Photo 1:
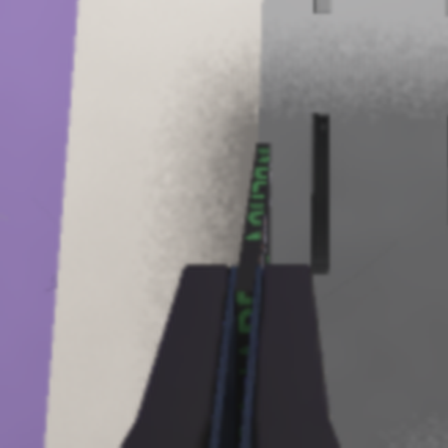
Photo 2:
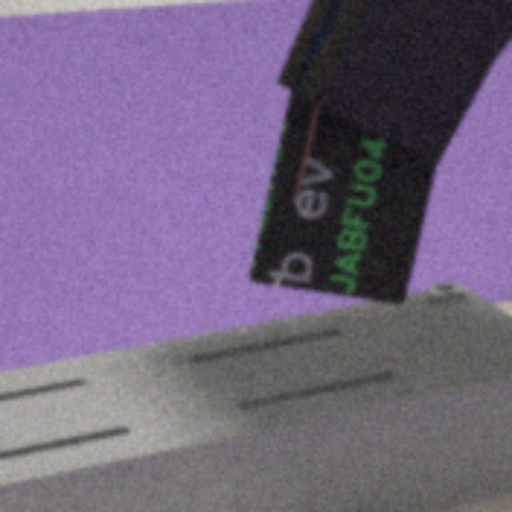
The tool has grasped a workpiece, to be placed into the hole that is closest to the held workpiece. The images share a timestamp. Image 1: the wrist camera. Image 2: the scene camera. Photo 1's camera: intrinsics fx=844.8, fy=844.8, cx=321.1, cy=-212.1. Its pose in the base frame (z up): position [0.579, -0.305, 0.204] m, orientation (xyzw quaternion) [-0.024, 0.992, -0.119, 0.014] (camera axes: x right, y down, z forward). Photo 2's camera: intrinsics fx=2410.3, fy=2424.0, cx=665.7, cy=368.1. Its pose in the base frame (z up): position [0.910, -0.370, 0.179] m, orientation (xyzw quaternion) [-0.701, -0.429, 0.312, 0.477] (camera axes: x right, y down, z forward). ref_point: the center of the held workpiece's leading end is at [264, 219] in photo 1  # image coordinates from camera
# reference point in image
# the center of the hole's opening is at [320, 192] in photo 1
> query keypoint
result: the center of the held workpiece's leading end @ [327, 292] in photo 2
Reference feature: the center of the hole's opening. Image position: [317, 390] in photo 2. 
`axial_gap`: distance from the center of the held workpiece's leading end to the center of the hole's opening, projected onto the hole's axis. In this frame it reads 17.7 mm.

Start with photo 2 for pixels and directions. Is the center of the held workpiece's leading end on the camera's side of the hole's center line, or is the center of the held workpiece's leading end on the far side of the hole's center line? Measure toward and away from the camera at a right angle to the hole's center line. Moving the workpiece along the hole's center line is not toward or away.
Camera's side
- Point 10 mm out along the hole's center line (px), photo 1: [319, 207]
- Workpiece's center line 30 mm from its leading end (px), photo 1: [246, 379]
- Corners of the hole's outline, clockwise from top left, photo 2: [234, 403], [390, 371], [397, 377], [241, 410]
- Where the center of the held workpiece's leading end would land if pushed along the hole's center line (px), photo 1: [273, 192]
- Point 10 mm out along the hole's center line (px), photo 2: [311, 327]
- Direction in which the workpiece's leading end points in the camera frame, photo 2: [-0.25, 0.95, 0.17]
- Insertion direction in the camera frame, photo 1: [0.02, 0.24, 0.97]
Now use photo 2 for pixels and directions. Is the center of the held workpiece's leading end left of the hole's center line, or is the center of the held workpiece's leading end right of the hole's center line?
Right
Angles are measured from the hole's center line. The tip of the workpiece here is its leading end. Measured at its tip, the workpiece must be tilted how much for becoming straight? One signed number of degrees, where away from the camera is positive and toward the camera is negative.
+7.7°
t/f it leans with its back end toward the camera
false
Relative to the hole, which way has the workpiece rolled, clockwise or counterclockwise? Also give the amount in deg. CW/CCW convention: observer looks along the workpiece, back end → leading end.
Counterclockwise, 0.4°
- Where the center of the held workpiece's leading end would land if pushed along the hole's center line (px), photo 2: [336, 406]
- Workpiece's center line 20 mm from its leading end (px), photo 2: [358, 158]
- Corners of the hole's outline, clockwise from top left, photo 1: [312, 113], [330, 113], [329, 275], [310, 274]
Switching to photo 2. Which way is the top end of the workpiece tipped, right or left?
It's tipped right.
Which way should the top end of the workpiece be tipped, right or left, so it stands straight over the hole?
It should be tipped left.
